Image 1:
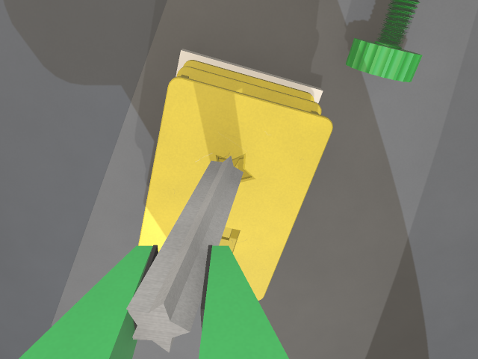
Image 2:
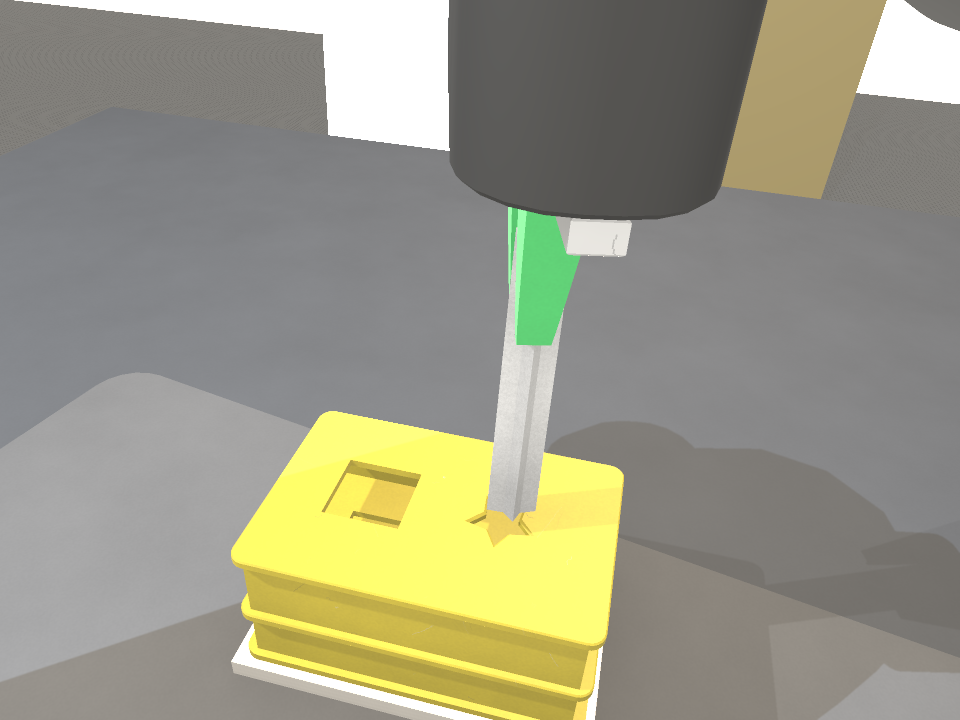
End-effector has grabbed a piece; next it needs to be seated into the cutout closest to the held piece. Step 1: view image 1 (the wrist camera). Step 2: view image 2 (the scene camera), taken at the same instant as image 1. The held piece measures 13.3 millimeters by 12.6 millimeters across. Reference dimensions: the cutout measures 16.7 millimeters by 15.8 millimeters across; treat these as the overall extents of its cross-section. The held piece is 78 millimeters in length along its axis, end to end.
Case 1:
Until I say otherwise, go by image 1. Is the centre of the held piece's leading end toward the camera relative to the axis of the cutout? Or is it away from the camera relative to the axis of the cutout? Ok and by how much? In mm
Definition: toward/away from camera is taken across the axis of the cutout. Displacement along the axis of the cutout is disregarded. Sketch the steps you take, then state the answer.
Image 1: tip at (225, 171), cutout at (231, 172)
Image 2: tip at (510, 505), cutout at (501, 519)
Let g be the gap along the axis, d the offset away from image 1's camera, and s the offset to the right in image 1
s ≈ -2.4 mm
In image 1 it looks -0.6 mm out along the axis: 0.43 g + 0.9 d + 0.02 s = -0.6
In image 2 it looks 4.2 mm out along the axis: 0.69 g - 0.05 d - 0.72 s = 4.2
Solving: g = 3.4 mm, d = -2.2 mm
=> toward, 2.2 mm
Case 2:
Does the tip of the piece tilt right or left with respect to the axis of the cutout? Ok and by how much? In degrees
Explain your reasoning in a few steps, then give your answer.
Tip at (225, 171)
50 mm back along its center line: (192, 245)
If it were straight, that would be at (219, 251)
The difference has a component of 27.3 px left
At about 3.73 px/mm, that's 27.3 / 3.73 = 7.3 mm
Its rear end leans asin(7.3 / 50) = 8° that way, so its tip points right
=> right, 8°
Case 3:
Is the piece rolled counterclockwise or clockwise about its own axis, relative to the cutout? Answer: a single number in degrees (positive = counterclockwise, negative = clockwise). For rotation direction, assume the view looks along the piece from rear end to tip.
+15
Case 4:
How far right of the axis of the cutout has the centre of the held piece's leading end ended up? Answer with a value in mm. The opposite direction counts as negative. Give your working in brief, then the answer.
Tip at (225, 171), cutout at (231, 172)
Gap along the axis ≈ 3.3 mm
Pushed straight in, it lands at (226, 167)
Its miss has a component of 6.1 px left
Scale that way ≈ 2.49 px/mm
Offset = 6.1 / 2.49 = 2.4 mm
=> -2.4
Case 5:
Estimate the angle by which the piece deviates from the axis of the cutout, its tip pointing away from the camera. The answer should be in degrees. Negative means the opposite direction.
+1
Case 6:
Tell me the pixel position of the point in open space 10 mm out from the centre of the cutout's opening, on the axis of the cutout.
(231, 184)
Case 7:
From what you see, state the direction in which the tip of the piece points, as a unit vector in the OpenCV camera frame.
[0.14, -0.42, 0.90]
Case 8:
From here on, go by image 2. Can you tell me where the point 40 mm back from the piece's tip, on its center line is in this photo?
(526, 375)
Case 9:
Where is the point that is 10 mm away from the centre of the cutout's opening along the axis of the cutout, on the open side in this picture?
(504, 493)
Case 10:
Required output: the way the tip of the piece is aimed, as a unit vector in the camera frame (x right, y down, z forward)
[-0.08, 0.89, 0.44]
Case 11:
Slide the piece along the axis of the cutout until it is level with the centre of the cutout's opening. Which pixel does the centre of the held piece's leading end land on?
(509, 513)
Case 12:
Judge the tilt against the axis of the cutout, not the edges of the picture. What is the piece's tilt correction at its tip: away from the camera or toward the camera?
The tip needs 8° away from the camera.
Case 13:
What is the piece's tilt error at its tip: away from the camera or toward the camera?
The tip is off by 8° toward the camera.
